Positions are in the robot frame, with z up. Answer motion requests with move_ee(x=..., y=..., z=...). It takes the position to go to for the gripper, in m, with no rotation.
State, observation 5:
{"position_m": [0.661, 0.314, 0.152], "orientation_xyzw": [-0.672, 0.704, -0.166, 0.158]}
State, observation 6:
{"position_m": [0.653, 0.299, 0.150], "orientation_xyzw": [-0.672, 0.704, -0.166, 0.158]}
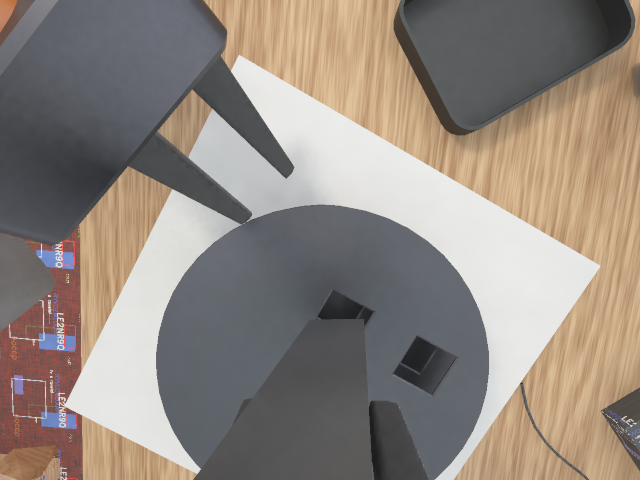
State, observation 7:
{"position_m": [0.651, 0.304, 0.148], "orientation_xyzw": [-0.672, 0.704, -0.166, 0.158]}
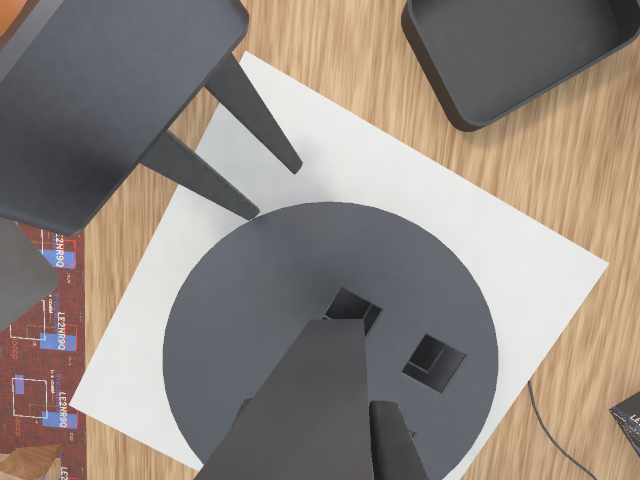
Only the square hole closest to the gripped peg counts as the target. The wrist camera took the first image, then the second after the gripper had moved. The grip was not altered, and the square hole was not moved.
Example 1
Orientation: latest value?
[-0.672, 0.704, -0.166, 0.158]

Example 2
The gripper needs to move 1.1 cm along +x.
move_ee(x=0.662, y=0.304, z=0.148)

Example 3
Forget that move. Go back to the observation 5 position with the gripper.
move_ee(x=0.661, y=0.314, z=0.152)
